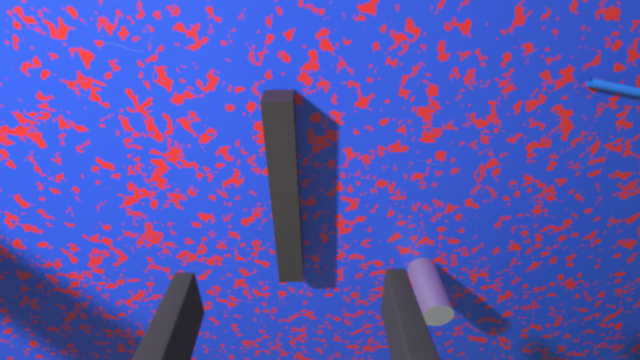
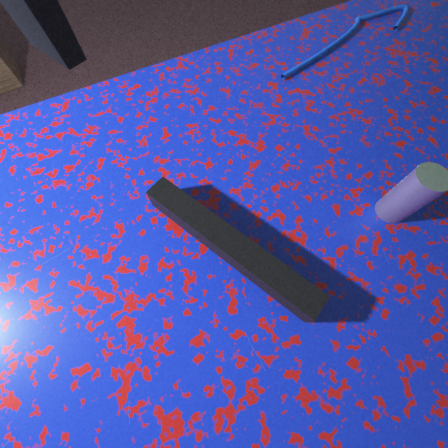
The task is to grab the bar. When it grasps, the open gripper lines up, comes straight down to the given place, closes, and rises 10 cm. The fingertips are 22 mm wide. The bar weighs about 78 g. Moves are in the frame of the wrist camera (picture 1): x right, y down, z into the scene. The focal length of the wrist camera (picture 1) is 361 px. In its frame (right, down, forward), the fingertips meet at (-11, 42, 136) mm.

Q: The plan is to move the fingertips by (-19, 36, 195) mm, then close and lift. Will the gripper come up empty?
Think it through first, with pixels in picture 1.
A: Open fingertips: (249, 266) and (324, 264)
Their height above the table: 11 mm
Way in: clear.
The fingers overlap it by 13 mm from their tips.
Width at the pads: 20 mm
Once gripped, the pads press on it head-on.
Weight: about 78 g
Center of mass: (285, 197), 77 mm horizontally from the middle of where it's gripped
The pads can hold that.
Answer: No.

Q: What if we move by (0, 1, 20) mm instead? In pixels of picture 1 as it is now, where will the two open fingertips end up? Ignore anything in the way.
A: (215, 281) and (375, 278)

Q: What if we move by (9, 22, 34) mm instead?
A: (244, 318) and (390, 315)

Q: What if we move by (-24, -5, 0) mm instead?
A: (136, 279) and (320, 275)
